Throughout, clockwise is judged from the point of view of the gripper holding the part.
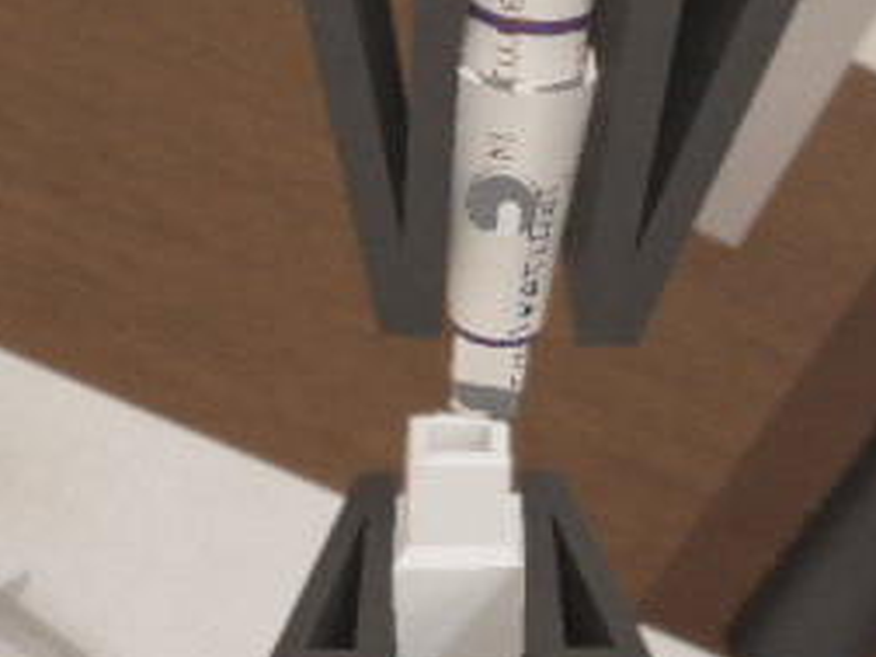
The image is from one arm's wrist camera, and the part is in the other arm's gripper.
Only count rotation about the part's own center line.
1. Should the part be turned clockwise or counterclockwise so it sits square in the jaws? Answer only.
Counterclockwise
